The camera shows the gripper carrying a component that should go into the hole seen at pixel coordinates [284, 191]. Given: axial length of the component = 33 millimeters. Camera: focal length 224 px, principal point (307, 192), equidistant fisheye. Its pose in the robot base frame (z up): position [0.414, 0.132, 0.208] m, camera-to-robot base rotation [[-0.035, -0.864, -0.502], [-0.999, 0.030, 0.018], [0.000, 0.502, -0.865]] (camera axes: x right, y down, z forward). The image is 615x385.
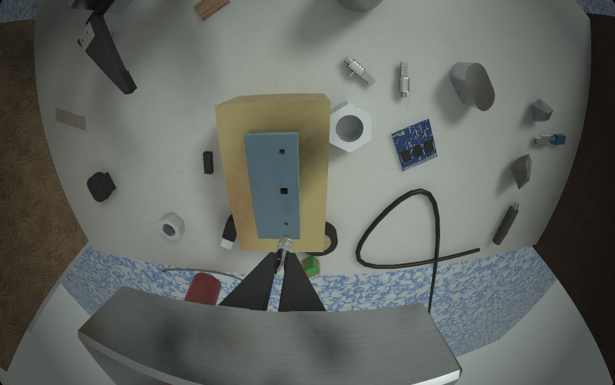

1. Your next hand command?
Tilt the component's back end 4° to the right and 5° away from the viewer, pivoting on its leading end. Roll it 28° anticlockwise, as seen from its back end. Shift the component 7 mm to the left and 31 mm toward the viewer. Then slide it straight in.
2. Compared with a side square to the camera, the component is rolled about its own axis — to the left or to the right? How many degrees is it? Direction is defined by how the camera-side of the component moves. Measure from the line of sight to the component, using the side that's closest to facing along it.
Unclear from this view: somewhere between 2° left and 40° right. A closer look or another angle would help.
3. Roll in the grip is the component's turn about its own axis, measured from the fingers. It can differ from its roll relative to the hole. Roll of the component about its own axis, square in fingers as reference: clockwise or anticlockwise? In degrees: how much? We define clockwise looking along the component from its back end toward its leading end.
Can't tell exactly from this view: probably between 66° clockwise and 23° clockwise. A closer look or another angle would help.
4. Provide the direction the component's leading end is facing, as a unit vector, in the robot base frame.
[-0.10, -0.05, -0.99]
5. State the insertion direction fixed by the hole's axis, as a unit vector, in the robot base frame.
[0.00, 0.00, -1.00]
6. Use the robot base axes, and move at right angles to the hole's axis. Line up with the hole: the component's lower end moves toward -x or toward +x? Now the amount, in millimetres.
+x, 31 mm
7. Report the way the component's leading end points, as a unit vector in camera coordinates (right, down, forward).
[0.05, -0.42, 0.91]
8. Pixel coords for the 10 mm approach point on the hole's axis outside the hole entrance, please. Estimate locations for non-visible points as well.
(282, 198)
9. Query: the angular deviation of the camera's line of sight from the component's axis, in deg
37°
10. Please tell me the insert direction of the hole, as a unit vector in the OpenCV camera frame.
[0.00, -0.50, 0.86]
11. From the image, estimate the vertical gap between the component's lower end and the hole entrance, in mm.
16 mm
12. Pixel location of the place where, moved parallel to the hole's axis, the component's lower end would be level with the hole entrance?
(288, 224)
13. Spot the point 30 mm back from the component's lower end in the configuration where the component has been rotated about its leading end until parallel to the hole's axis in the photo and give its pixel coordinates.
(283, 267)
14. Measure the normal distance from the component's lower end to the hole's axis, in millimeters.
31 mm
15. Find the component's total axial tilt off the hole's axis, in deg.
6°
